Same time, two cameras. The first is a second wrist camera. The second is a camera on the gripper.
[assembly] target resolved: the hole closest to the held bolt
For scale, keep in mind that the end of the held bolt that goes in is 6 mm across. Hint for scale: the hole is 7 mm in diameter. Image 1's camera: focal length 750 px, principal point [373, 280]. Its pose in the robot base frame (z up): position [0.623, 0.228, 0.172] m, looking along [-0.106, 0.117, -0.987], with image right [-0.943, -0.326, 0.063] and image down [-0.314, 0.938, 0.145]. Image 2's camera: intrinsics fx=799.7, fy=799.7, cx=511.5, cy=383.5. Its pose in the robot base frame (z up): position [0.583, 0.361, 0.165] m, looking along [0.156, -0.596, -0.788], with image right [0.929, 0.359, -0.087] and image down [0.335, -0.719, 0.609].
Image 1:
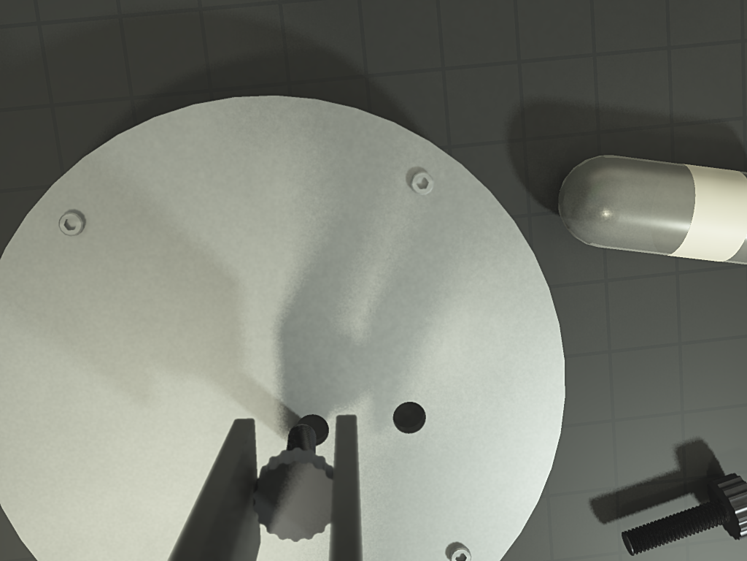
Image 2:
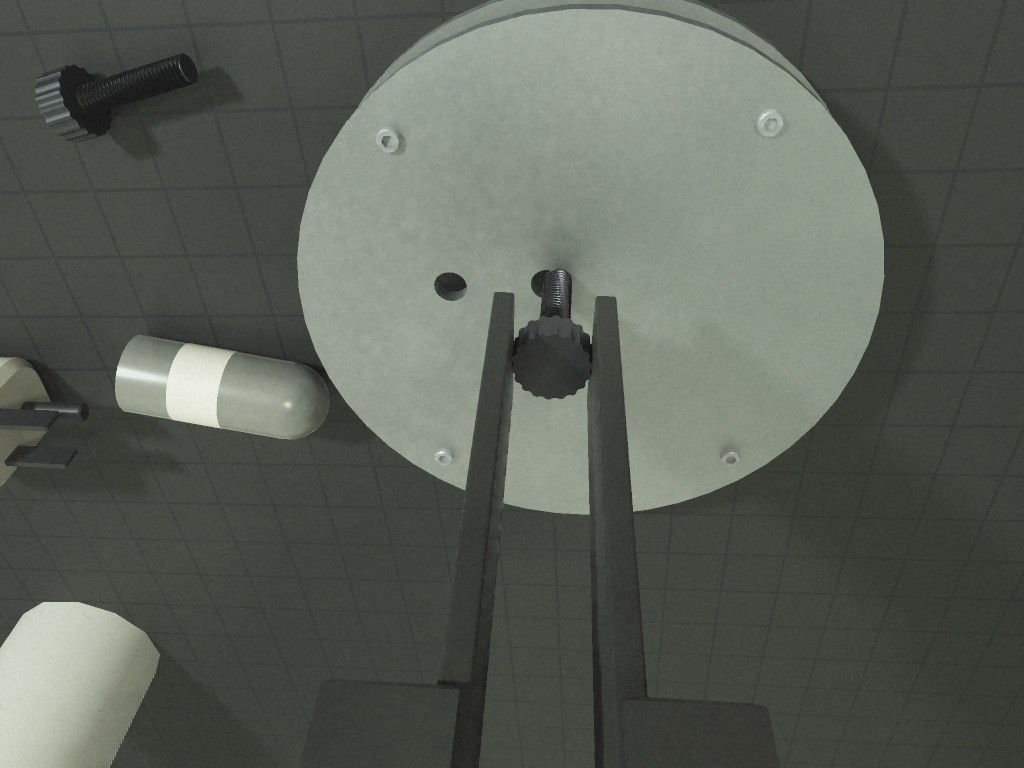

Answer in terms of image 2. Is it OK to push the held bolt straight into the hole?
No. Shift the held bolt 2.1 mm left and 1.3 mm away from the camera. Then slide it straight in.
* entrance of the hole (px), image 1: [312, 430]
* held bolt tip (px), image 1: [302, 436]
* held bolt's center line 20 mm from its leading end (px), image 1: [298, 476]
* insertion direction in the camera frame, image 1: [-0.06, -0.14, 0.99]
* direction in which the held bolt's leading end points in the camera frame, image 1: [-0.06, -0.15, 0.99]
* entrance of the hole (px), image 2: [547, 284]
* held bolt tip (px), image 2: [558, 280]
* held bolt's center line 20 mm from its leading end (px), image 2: [554, 334]
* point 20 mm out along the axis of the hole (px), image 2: [541, 338]
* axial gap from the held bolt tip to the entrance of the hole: 0.2 mm
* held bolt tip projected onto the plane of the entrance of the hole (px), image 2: [558, 279]
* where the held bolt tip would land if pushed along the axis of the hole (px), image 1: [302, 436]
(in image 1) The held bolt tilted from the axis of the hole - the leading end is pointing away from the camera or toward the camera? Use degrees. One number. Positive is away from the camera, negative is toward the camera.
0
